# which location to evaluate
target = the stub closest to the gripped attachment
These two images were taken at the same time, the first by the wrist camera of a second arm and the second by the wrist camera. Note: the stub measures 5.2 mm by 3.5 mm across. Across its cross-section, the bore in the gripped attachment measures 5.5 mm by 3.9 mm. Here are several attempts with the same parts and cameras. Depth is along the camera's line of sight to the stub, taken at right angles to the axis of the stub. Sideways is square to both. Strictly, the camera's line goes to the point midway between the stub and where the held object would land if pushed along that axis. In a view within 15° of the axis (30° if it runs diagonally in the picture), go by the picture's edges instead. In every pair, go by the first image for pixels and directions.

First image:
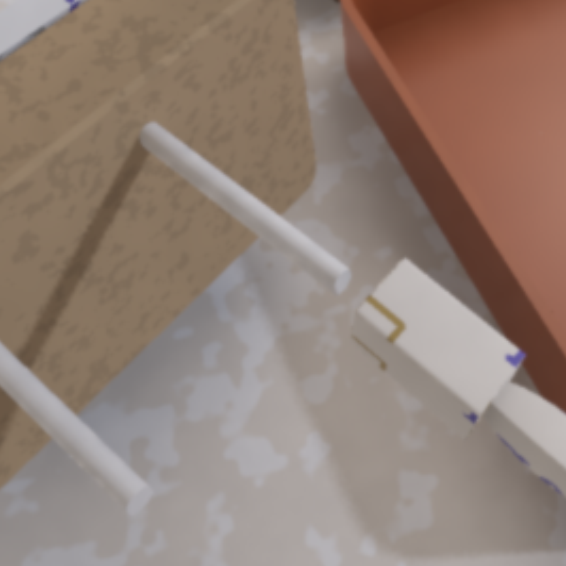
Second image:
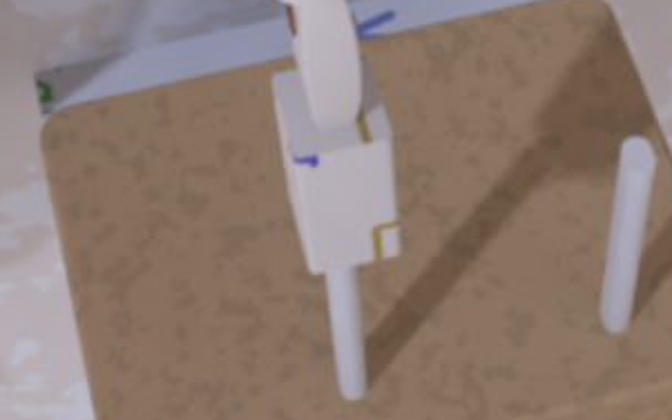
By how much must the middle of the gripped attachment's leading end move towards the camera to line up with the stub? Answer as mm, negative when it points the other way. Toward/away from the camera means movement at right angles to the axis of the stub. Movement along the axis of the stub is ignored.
-3.9
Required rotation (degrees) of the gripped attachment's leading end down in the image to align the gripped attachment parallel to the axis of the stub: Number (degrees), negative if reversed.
2
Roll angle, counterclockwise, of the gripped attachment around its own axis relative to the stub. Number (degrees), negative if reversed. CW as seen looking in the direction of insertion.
-1
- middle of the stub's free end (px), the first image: (342, 282)
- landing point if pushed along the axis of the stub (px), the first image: (339, 271)

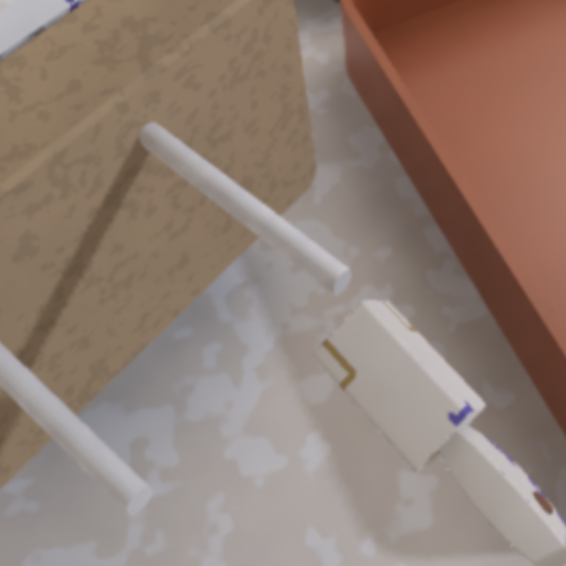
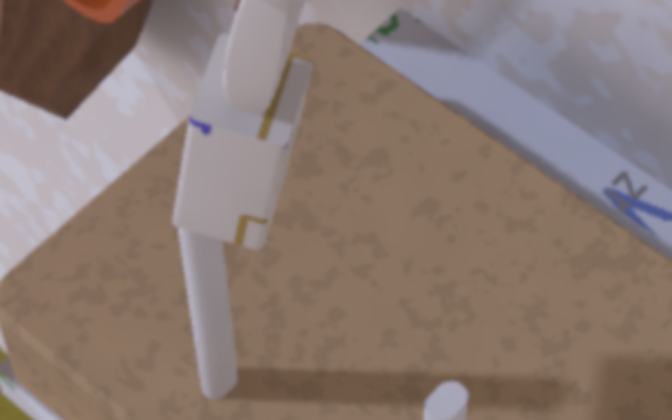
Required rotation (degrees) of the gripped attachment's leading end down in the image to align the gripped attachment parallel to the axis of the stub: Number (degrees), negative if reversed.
9
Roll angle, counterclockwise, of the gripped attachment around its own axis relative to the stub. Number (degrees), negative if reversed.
28
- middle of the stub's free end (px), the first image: (342, 282)
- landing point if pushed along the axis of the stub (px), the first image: (326, 306)

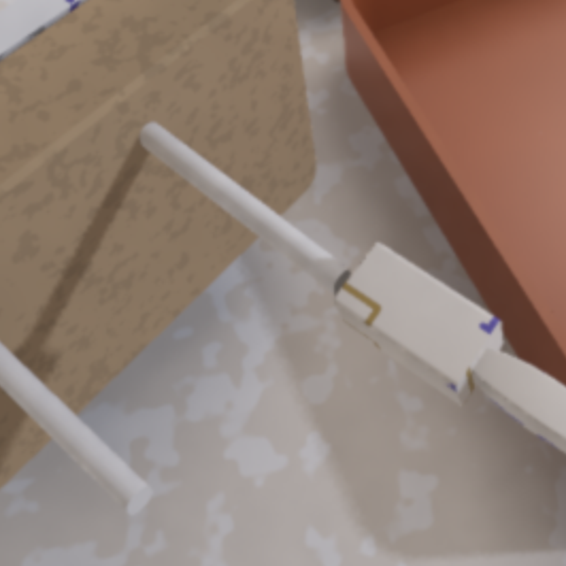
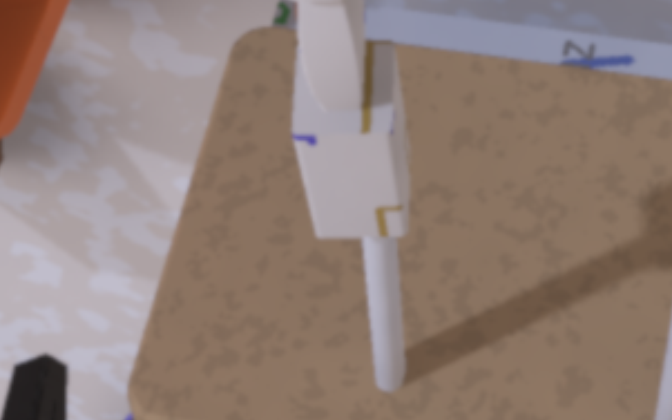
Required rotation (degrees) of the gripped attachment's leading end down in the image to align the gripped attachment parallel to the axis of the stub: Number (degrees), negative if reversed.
-3
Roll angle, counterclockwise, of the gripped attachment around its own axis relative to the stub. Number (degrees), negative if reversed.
10
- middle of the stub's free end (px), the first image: (342, 282)
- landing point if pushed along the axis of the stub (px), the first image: (348, 274)

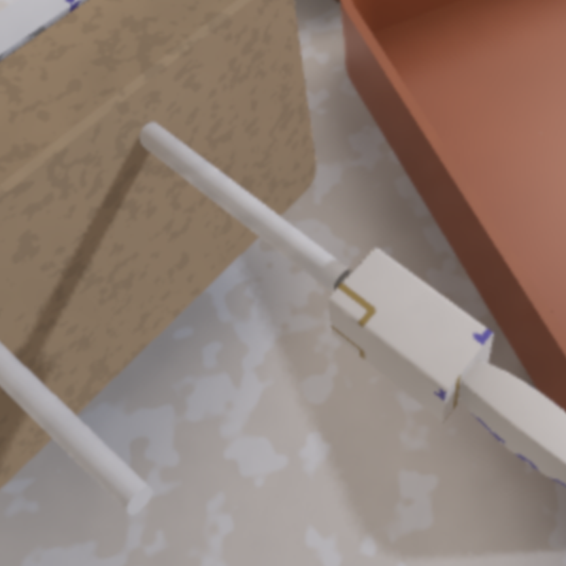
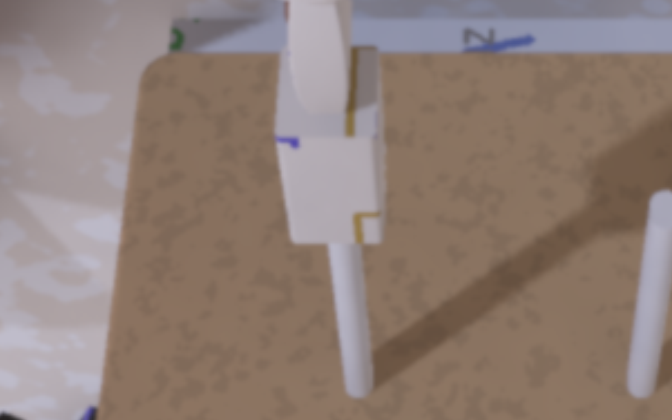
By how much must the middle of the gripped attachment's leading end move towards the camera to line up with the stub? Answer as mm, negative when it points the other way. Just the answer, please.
0.0
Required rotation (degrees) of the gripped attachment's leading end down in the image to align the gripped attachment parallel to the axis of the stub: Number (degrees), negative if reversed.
0
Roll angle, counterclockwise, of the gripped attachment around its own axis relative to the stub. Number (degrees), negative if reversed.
0
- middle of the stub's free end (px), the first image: (342, 282)
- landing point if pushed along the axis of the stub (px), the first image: (342, 282)
